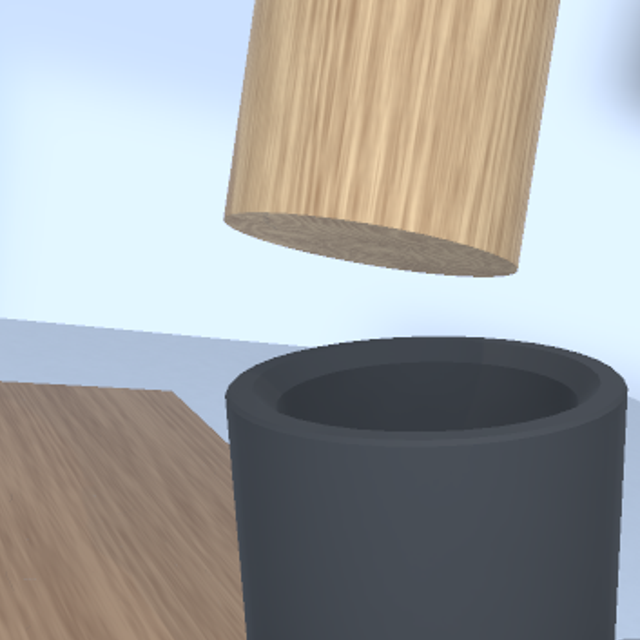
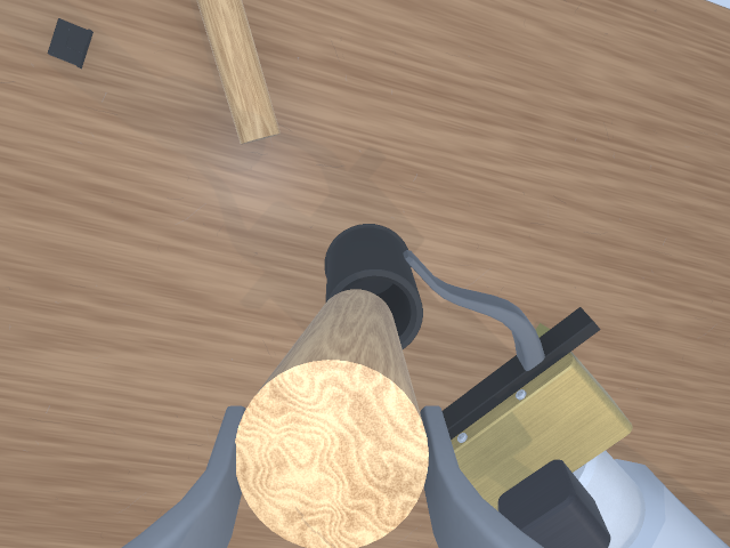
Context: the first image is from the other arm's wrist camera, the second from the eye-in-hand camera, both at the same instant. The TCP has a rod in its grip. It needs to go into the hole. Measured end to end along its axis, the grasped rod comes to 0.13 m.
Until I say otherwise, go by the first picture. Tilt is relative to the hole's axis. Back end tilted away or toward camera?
away
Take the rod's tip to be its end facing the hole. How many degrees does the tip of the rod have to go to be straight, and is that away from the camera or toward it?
15°, away from the camera
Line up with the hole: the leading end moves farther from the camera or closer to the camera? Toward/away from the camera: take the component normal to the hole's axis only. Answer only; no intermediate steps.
Closer
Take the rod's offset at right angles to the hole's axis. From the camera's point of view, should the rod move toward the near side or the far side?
Toward the near side.
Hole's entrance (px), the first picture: [427, 378]
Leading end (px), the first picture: [372, 248]
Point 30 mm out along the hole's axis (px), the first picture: [420, 40]
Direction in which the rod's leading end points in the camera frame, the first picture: [-0.15, 0.99, 0.05]
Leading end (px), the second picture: [355, 328]
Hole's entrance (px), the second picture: [374, 315]
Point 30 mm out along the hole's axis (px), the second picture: [378, 353]
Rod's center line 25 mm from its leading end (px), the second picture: [353, 339]
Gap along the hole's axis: 12 mm
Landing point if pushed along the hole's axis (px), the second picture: [354, 314]
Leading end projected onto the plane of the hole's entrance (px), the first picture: [377, 365]
